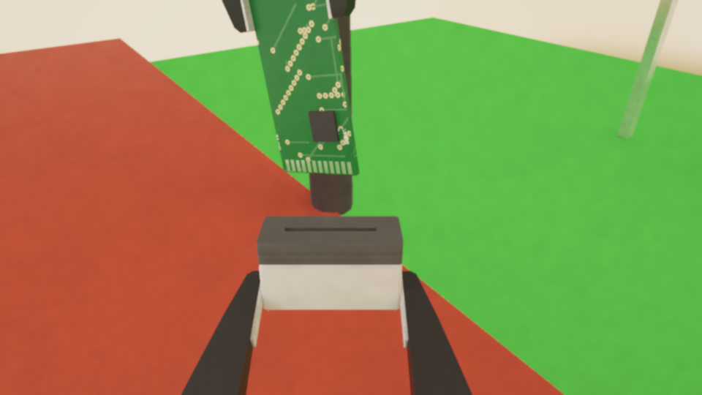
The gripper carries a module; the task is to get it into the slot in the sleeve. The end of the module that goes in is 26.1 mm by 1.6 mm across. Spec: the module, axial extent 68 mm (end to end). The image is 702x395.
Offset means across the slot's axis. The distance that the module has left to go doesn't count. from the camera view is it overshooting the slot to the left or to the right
to the left
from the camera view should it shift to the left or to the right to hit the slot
to the right
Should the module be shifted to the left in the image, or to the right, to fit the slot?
It should be shifted to the right.
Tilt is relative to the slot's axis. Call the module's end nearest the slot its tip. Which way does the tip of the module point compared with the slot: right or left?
Right
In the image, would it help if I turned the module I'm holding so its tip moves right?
No
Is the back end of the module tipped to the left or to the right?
left
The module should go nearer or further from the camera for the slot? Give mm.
Nearer, 9.3 mm.
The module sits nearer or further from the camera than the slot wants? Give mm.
Further, 9.3 mm.
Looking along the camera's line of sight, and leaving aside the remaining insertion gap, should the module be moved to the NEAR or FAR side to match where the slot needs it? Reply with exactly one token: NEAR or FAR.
NEAR
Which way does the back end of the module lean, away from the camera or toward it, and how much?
Away from the camera, 4.4 degrees.
